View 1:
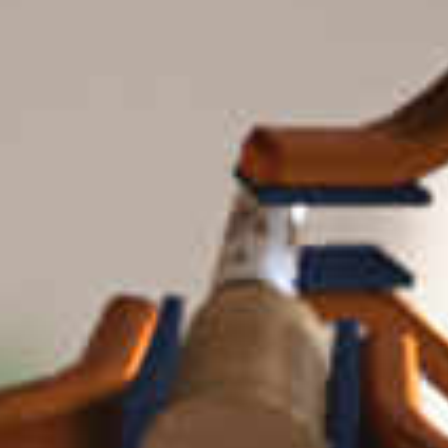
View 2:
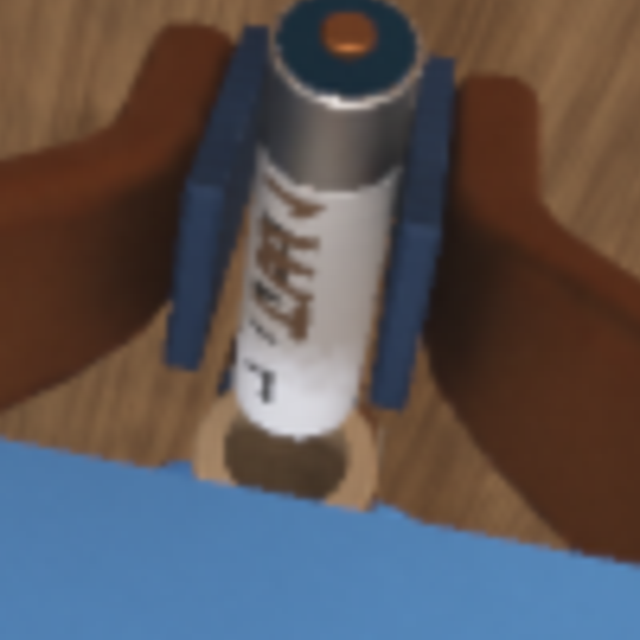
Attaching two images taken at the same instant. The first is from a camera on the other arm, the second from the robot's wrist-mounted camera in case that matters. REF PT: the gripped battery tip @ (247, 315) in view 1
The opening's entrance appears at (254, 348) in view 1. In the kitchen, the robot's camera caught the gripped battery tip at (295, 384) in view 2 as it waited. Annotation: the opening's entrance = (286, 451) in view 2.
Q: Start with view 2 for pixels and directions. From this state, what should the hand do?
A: Move the gripped battery 1.4 mm towards the camera. Then slide it straight in.
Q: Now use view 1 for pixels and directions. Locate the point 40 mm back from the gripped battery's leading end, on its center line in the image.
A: (265, 213)
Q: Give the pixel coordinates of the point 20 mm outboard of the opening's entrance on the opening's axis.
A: (264, 285)
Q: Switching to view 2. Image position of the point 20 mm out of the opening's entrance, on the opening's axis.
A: (305, 328)
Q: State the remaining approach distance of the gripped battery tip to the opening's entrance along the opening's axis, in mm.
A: 9.0 mm
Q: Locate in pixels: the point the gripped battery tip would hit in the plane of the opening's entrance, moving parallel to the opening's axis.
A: (287, 437)
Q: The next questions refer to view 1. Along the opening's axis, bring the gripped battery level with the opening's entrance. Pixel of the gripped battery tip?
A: (242, 345)
